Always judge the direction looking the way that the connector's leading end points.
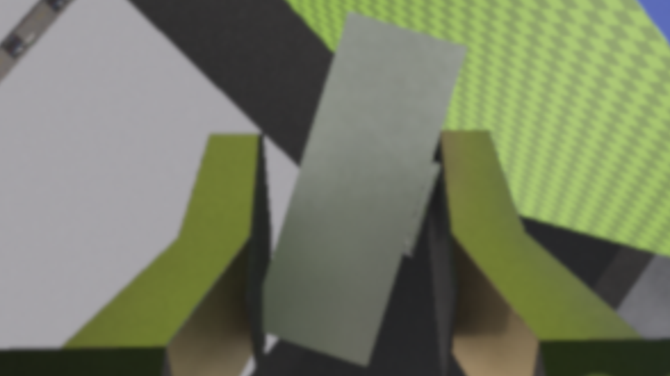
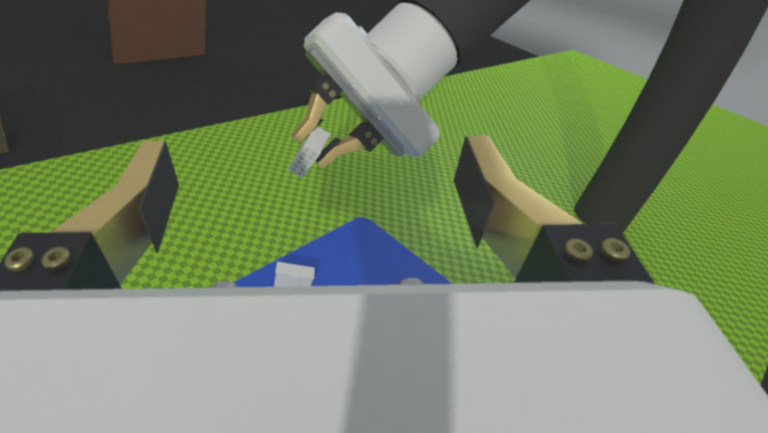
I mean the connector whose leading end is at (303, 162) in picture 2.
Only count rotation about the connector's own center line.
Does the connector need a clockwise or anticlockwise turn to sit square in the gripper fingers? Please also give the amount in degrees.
18 degrees anticlockwise
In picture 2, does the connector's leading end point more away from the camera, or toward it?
toward
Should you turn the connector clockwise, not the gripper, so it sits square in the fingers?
no
